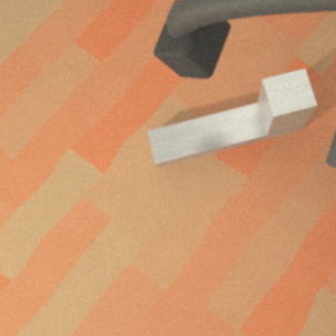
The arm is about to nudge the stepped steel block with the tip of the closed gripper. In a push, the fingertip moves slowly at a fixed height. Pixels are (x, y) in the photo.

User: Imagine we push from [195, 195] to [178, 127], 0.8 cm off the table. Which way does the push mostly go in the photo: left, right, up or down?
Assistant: up

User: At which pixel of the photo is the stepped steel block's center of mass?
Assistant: [251, 119]

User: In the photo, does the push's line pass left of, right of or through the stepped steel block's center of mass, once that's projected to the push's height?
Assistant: Left of it

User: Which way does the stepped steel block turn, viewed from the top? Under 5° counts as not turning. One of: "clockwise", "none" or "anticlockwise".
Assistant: clockwise
